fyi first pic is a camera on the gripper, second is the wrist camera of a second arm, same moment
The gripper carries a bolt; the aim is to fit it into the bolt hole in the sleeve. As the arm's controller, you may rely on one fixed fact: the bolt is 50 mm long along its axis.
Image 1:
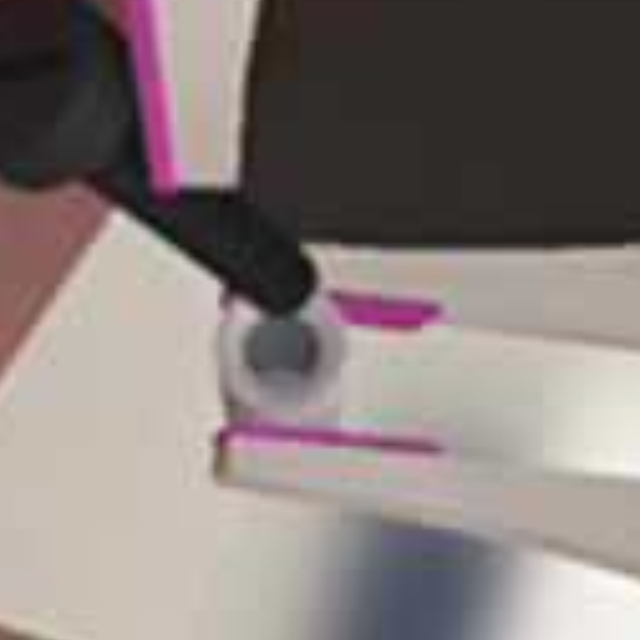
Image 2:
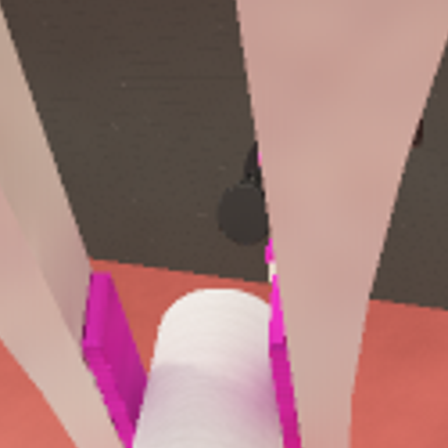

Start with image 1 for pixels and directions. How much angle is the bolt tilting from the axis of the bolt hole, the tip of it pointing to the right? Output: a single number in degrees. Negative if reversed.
23.9
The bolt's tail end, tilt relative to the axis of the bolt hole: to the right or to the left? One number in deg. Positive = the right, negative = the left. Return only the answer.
-23.9
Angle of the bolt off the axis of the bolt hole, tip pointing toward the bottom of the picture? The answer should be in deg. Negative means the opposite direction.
3.6
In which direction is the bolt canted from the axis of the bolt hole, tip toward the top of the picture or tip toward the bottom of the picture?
Down
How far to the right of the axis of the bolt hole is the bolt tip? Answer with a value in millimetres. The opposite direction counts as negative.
0
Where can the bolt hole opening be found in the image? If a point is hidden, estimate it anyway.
(281, 346)
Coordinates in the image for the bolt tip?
(285, 283)
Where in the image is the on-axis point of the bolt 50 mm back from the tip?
(15, 70)
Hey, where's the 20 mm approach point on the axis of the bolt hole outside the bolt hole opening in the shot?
(281, 298)
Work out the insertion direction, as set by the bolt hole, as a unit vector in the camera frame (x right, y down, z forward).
[0.04, 0.24, 0.97]
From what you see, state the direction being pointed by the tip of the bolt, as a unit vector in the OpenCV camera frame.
[0.44, 0.27, 0.85]
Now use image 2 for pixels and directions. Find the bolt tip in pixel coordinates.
(244, 215)
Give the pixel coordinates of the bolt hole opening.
(226, 345)
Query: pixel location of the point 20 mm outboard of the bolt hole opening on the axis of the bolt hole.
(242, 248)
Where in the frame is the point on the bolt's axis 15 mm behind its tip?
(261, 200)
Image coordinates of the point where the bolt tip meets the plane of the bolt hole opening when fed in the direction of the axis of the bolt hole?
(222, 343)
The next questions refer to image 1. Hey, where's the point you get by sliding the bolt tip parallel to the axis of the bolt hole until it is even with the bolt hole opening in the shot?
(284, 349)
